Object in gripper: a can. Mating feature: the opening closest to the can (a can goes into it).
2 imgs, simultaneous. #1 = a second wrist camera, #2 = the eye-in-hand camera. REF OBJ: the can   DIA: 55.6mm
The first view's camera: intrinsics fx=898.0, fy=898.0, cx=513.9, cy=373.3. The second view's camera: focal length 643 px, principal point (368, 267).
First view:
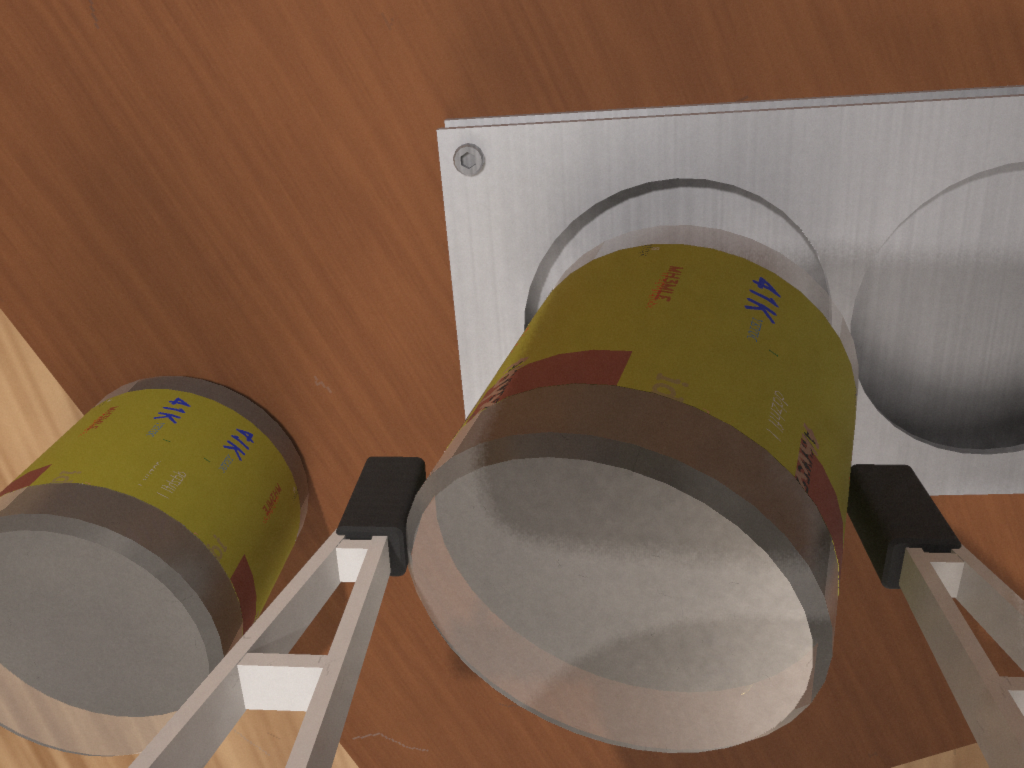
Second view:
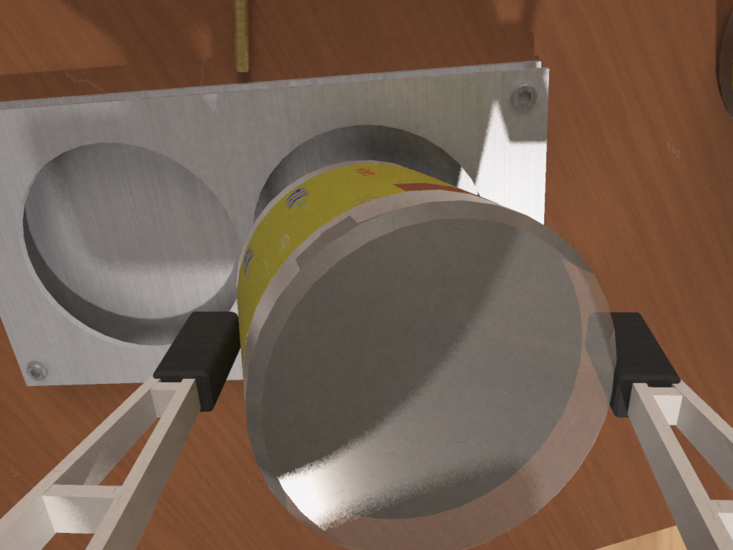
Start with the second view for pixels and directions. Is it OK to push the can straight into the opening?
No. Swing the can's tail end 14° to the left and 13° further from the camera, pivoting on its leading end. Then guide it straight in.
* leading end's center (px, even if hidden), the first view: (690, 365)
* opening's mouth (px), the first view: (675, 330)
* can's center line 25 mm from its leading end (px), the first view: (659, 452)
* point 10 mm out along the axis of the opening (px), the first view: (680, 350)
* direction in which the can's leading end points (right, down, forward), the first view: [0.35, -0.55, 0.76]
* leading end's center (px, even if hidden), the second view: (360, 282)
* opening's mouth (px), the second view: (369, 242)
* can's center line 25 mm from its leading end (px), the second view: (387, 318)
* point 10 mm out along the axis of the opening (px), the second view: (366, 258)
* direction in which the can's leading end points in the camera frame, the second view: [-0.22, -0.25, 0.94]
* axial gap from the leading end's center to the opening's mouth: 0.020 m
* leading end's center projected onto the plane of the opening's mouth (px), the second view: (366, 246)
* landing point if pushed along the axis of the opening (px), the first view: (679, 323)

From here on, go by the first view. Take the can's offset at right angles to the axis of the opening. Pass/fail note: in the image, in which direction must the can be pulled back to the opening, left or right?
Left

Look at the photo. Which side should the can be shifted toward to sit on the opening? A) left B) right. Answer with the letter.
A
